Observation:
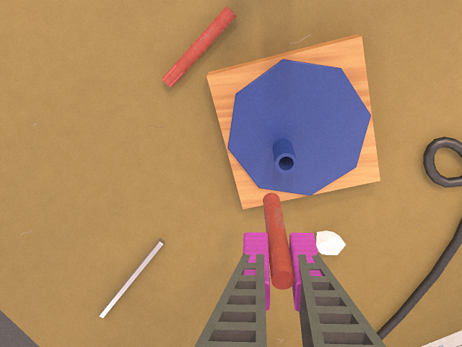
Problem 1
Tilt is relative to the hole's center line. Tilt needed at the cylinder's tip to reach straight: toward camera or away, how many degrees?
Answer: Away, 3°
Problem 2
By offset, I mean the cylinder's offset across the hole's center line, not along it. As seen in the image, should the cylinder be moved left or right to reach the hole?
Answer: Right
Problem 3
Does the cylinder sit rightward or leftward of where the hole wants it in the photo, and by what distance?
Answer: Leftward, 9.7 mm
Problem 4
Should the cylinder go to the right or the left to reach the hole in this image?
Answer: The right
